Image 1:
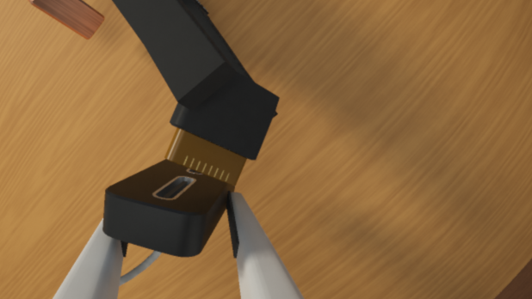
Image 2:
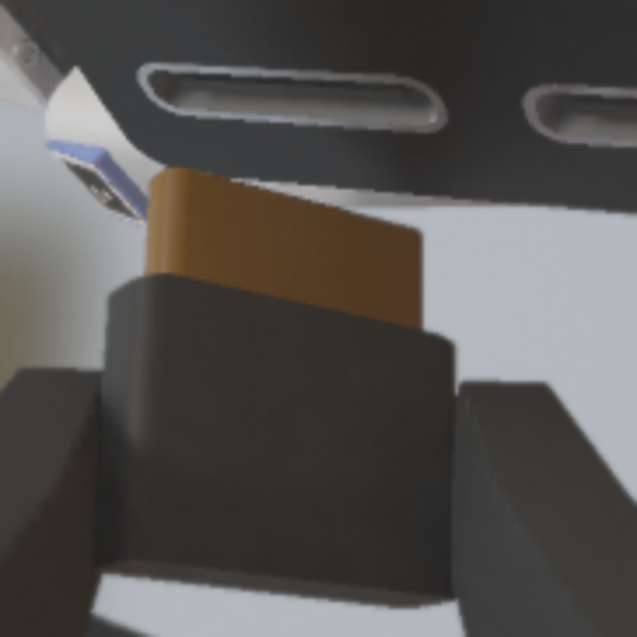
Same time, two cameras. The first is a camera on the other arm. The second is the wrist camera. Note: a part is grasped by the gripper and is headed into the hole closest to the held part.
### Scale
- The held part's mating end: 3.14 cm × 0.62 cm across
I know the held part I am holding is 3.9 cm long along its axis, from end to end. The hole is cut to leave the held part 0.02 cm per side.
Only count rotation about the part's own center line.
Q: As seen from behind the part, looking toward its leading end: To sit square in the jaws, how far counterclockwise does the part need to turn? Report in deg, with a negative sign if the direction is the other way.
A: 30
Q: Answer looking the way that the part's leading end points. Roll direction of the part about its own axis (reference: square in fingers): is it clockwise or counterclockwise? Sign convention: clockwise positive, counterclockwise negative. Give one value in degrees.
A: 30
